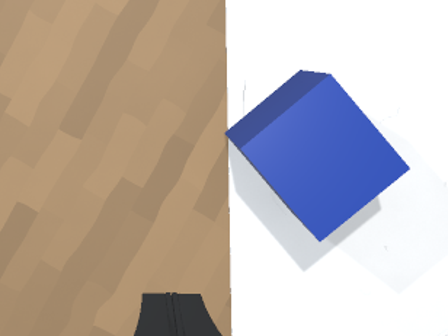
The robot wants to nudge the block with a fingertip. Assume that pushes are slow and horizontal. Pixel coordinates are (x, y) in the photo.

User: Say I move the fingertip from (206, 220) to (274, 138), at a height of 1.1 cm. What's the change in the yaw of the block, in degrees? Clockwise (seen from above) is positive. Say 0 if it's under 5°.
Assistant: 35
